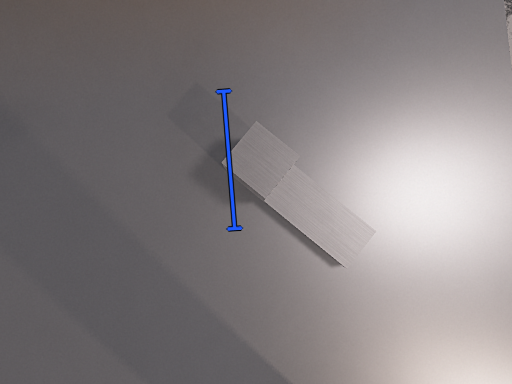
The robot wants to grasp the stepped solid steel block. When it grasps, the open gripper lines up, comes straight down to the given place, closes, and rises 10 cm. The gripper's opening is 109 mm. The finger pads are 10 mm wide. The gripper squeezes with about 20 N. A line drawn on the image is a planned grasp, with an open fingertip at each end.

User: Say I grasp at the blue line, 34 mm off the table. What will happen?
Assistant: It slips out as the fingers close.
